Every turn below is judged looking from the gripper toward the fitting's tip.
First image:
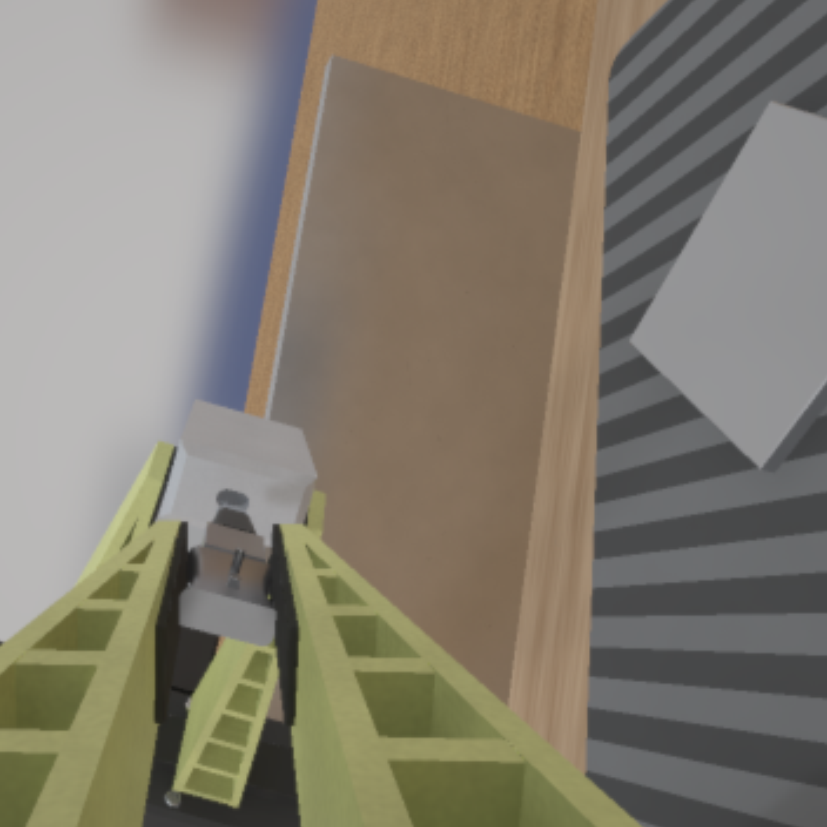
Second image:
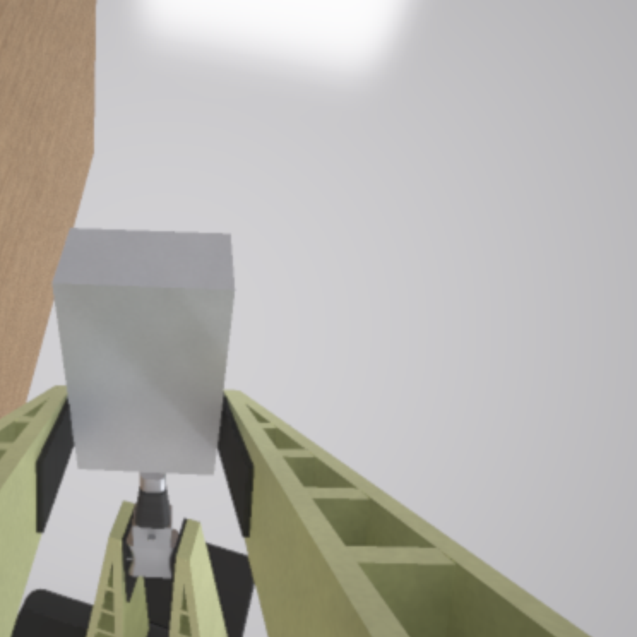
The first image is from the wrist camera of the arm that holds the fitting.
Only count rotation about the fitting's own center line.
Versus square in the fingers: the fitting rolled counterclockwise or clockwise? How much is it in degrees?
14° clockwise
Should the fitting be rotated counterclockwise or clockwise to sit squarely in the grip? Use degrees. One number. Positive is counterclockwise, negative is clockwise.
14
